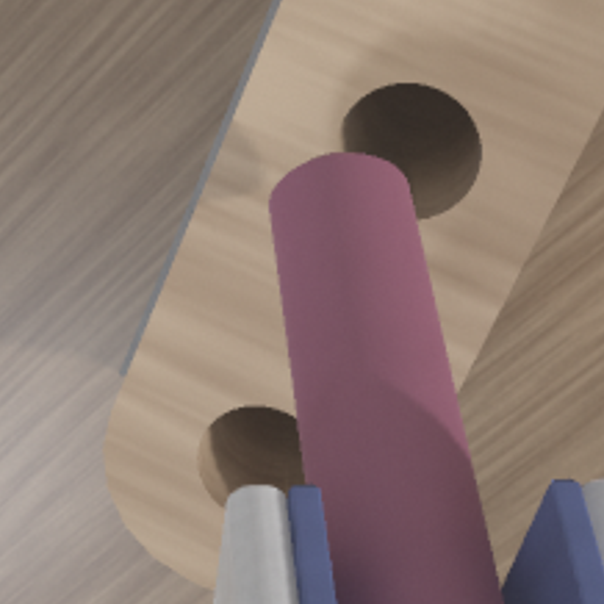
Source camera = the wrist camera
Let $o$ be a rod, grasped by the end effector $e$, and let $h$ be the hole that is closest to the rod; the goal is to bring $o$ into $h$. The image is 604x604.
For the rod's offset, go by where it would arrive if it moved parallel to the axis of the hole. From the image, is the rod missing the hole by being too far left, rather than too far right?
Yes

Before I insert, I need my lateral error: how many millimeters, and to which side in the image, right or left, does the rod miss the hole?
4.3 mm, left

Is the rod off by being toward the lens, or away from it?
Away from the lens, 1.8 mm.

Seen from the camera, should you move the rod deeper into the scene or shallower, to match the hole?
Shallower

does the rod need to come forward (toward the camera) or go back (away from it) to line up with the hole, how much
forward, 1.8 mm

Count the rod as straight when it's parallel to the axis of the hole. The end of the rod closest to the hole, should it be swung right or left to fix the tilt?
It should be swung right.

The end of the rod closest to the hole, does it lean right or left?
It leans left.

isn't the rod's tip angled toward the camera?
yes

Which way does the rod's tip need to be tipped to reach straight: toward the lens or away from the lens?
Away from the lens, by 29°.

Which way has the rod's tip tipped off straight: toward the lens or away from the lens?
Toward the lens, by 29°.
